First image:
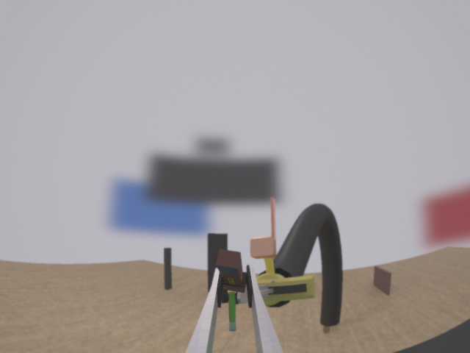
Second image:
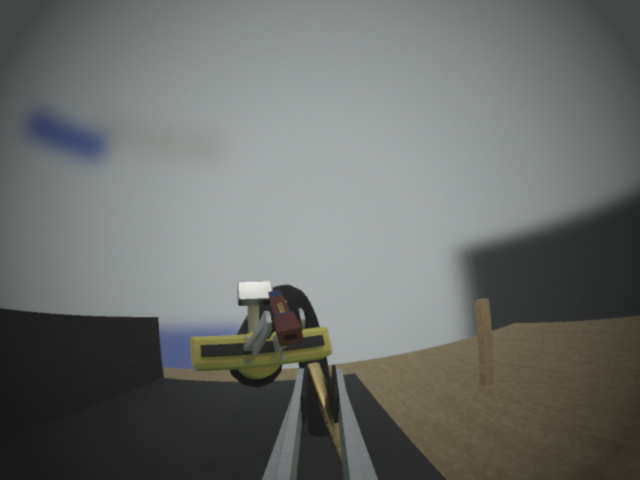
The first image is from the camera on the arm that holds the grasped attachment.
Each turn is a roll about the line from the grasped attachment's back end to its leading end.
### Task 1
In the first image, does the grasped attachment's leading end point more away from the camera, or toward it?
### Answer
Away

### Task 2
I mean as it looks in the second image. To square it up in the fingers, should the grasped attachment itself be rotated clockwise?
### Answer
Yes

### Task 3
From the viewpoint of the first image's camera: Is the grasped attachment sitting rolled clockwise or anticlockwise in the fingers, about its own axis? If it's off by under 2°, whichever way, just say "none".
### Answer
Clockwise
